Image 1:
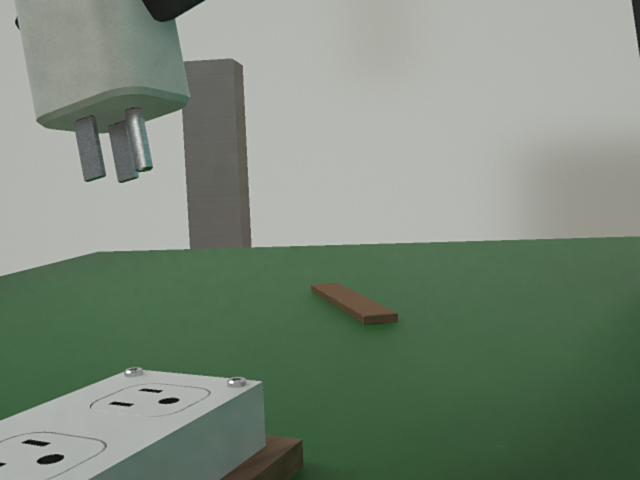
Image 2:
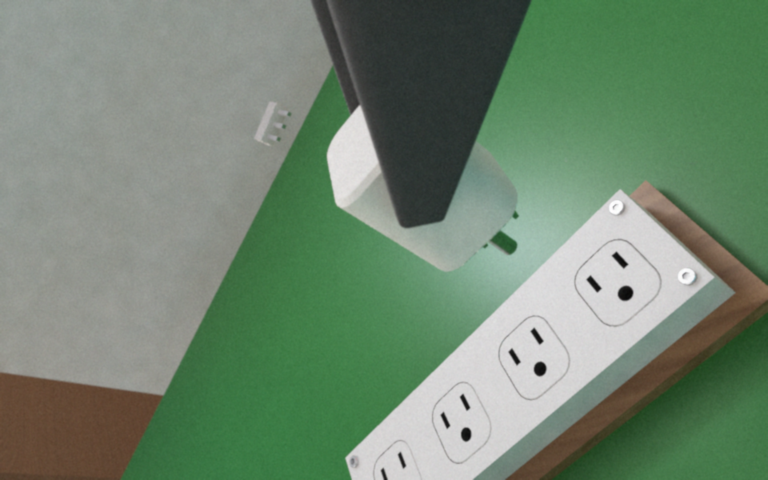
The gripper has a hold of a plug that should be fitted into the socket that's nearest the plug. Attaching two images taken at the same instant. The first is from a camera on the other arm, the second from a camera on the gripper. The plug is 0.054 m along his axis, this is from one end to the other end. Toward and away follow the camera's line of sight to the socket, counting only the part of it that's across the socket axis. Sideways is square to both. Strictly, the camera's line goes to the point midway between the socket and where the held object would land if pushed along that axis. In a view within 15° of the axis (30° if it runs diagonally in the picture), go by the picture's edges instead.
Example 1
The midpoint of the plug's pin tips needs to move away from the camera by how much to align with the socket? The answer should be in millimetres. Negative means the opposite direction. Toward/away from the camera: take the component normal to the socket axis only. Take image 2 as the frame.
-1.4

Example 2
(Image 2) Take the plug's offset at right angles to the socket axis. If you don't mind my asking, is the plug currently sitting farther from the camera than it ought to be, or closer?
farther

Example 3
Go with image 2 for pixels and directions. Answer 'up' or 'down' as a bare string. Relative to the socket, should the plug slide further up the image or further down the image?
up

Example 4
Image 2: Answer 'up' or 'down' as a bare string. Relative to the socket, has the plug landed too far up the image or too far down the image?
down

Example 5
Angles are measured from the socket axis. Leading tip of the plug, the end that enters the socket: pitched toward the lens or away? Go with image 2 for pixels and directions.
Toward the lens

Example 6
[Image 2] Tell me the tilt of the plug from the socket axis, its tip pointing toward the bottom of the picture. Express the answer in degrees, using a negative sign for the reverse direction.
6

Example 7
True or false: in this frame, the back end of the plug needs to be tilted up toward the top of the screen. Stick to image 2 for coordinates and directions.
False
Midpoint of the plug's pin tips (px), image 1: x=127, y=175
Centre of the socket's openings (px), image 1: x=151, y=398
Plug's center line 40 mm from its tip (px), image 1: x=99, y=28
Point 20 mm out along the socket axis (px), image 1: x=147, y=327
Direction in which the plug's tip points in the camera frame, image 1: [0.19, 0.98, -0.04]
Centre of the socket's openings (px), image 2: x=615, y=281
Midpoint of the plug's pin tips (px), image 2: x=504, y=236
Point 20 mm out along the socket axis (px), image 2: x=586, y=266
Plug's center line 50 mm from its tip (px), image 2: x=377, y=145
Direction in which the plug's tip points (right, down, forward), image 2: [0.75, 0.46, 0.48]
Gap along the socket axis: 61.5 mm
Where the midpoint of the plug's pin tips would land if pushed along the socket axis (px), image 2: x=606, y=289
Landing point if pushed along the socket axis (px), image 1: x=141, y=403

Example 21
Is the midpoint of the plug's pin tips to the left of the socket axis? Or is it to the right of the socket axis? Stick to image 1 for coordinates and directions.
Left
